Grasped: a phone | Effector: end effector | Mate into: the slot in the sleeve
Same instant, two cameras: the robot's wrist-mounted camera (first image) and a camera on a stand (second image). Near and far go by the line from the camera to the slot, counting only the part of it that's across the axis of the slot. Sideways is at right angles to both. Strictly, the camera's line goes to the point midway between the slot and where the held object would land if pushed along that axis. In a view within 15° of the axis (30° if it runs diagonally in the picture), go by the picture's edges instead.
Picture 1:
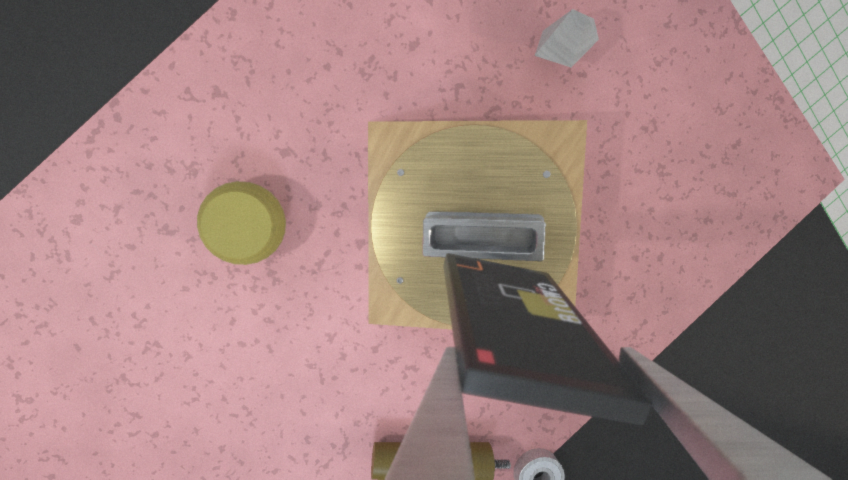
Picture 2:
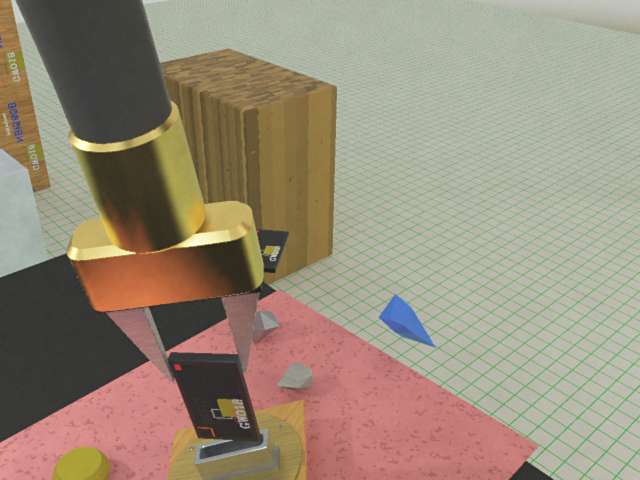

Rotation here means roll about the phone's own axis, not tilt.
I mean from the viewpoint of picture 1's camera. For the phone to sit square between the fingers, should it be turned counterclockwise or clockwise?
Counterclockwise
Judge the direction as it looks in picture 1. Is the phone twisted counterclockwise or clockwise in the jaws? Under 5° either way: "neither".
Clockwise
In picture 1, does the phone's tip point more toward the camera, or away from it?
Away
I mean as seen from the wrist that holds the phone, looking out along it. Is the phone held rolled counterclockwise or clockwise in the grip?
Clockwise
